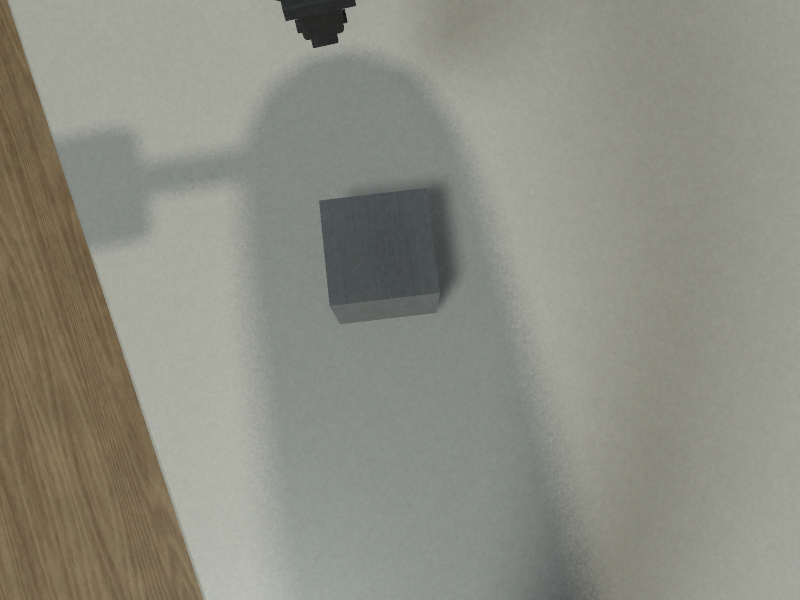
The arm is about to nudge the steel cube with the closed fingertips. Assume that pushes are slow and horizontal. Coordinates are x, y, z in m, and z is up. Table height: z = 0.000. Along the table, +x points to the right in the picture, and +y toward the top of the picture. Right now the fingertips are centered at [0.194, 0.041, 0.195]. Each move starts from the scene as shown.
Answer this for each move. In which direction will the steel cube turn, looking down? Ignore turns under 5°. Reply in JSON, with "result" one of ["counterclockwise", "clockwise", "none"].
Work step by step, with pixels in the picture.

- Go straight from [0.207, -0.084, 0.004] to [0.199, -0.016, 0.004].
Center of mass: [380, 259]
Path: [375, 388] to [363, 276]
Looking along the push, its line passes 0.012 m left of the center of mass.
Pushing on the left turns it clockwise.
Answer: {"result": "clockwise"}

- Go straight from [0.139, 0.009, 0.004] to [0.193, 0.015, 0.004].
Center of mass: [380, 259]
Path: [267, 238] to [353, 228]
Looking along the push, its line passes 0.028 m left of the center of mass.
Pushing on the left turns it clockwise.
Answer: {"result": "clockwise"}
